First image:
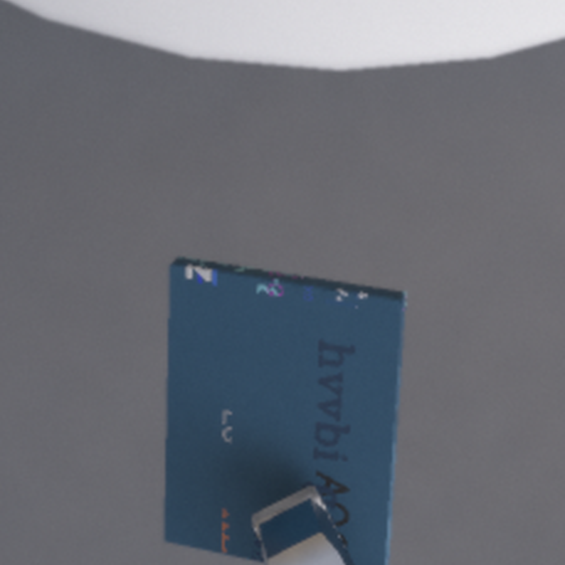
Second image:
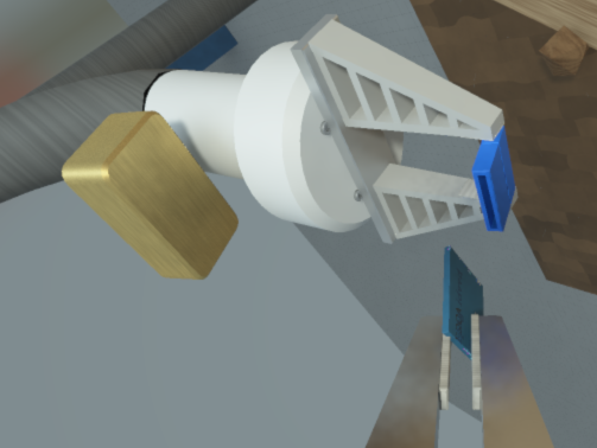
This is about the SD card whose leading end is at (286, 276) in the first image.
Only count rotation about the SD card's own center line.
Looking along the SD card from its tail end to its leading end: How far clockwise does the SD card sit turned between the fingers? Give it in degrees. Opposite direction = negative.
-26

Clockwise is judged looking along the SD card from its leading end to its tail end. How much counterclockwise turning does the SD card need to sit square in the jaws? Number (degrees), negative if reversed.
26

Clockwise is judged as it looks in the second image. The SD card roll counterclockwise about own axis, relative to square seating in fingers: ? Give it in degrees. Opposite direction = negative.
26
